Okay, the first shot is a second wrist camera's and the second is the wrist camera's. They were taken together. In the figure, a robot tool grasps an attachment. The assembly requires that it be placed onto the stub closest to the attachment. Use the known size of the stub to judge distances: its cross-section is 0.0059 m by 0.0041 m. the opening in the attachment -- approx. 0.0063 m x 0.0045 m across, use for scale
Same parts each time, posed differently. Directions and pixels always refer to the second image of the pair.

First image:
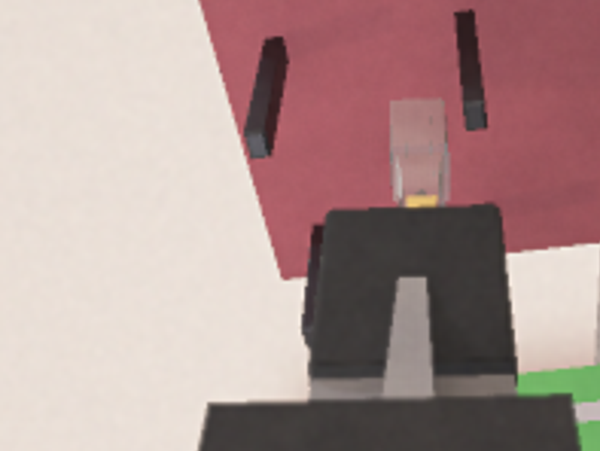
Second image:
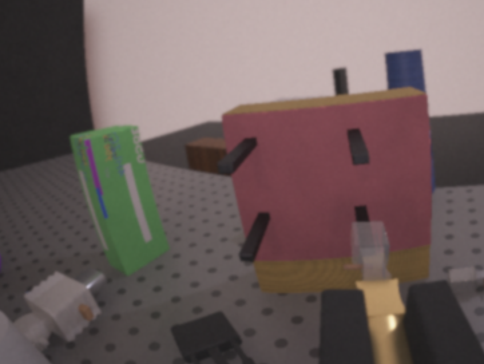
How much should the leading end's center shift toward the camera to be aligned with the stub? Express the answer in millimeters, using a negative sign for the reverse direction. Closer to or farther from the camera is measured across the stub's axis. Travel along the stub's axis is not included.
-10.3

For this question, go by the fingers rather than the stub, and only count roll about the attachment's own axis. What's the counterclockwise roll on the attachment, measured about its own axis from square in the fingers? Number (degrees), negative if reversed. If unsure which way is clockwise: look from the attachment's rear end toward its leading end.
0

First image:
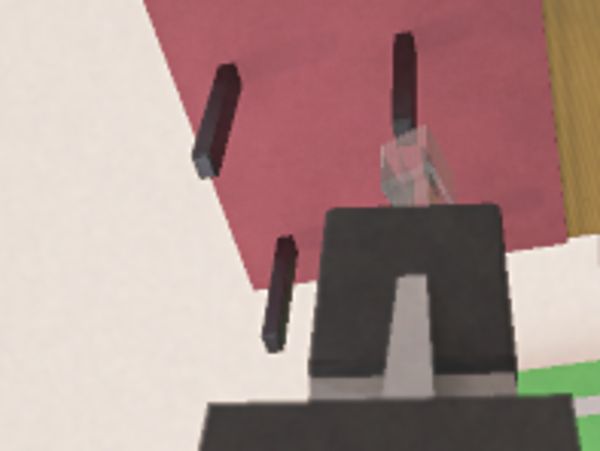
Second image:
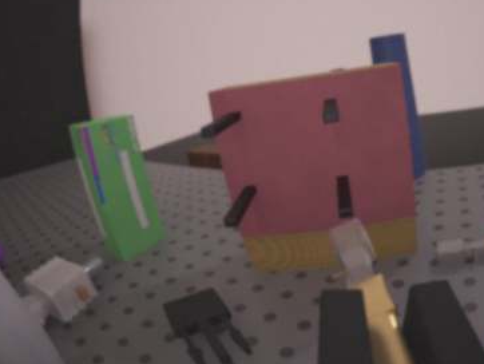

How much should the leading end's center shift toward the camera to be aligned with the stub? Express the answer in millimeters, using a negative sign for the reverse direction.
+2.5

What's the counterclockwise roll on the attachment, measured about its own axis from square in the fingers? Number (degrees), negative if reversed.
+26

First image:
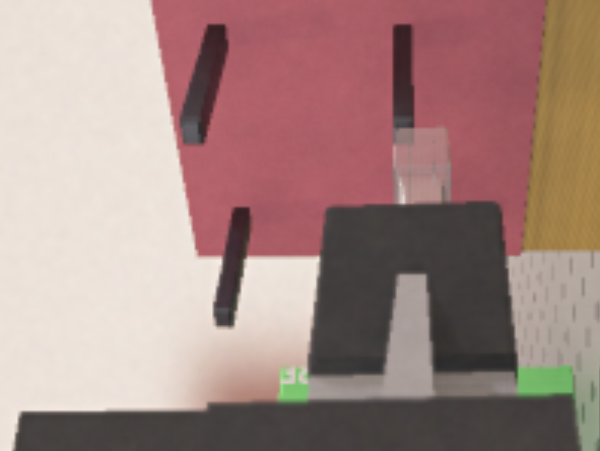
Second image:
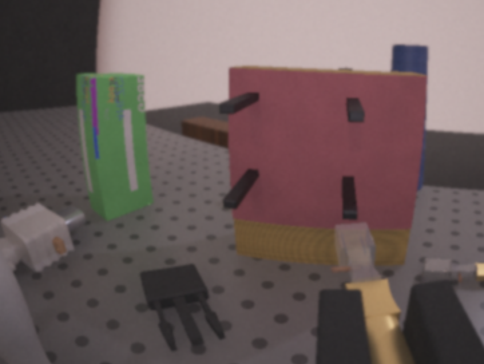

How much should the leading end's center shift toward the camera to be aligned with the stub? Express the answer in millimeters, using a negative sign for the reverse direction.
+3.4

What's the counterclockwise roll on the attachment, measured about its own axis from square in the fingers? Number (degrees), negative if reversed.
0

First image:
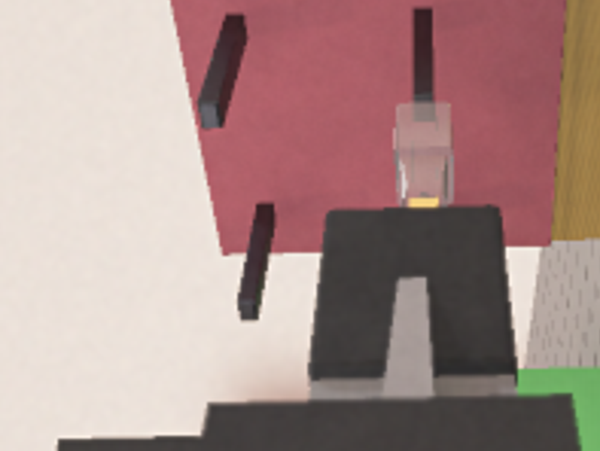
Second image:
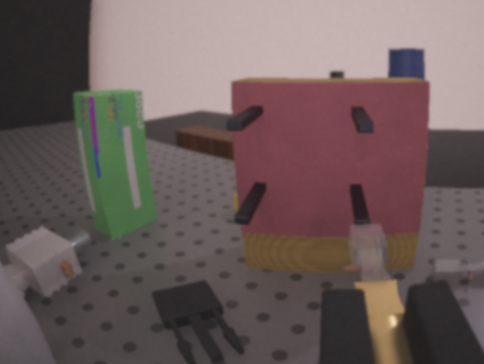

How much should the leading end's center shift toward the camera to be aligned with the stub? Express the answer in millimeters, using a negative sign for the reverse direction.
0.0

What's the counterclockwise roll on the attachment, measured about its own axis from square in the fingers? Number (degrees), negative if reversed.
0
